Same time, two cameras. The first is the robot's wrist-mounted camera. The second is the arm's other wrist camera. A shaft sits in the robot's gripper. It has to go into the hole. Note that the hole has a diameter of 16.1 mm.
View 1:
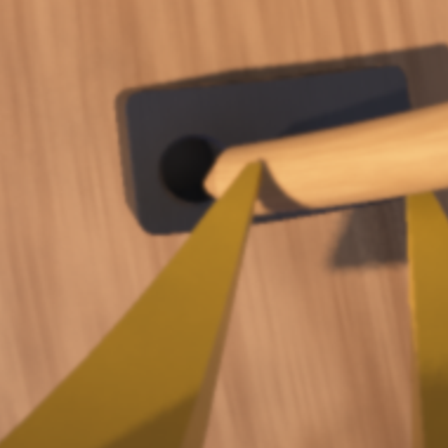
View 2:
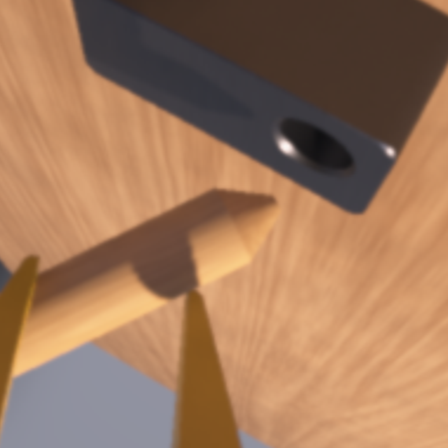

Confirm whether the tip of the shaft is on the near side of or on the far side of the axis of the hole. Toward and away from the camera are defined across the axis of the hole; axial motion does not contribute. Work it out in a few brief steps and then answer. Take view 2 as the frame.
Leading end at (276, 203), hole at (313, 148)
Gap along the axis ≈ 13.9 mm
Pushed straight in, it lands at (312, 144)
Its miss has a component of 3.0 px to the near side
Scale that way ≈ 2.22 px/mm
Offset = 3.0 / 2.22 = 1.4 mm
So: near side
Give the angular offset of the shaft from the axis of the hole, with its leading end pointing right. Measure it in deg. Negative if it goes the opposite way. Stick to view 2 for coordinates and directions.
33
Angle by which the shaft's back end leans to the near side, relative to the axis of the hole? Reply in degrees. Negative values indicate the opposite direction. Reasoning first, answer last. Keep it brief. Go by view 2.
If it were straight, the shaft would be seen about 70° from end-on
It's seen about 83° from end-on
Its back end leans 83 - 70 = 13° to the far side, so its leading end points to the near side
So: -13
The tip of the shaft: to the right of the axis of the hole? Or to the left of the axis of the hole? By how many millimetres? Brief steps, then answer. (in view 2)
Leading end at (276, 203), hole at (313, 148)
Gap along the axis ≈ 13.9 mm
Pushed straight in, it lands at (312, 144)
Its miss has a component of 3.0 px left
Scale that way ≈ 5.27 px/mm
Offset = 3.0 / 5.27 = 0.6 mm
So: left, 0.6 mm
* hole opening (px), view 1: (197, 171)
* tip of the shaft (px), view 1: (211, 184)
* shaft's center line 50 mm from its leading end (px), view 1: (408, 153)
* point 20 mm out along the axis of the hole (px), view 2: (261, 234)
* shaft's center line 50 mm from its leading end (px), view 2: (32, 322)
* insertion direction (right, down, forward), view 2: [0.49, -0.82, 0.30]
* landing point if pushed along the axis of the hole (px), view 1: (199, 177)
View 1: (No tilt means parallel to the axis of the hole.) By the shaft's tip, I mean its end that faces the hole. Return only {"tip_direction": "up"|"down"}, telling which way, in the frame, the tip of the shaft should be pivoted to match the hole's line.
{"tip_direction": "up"}
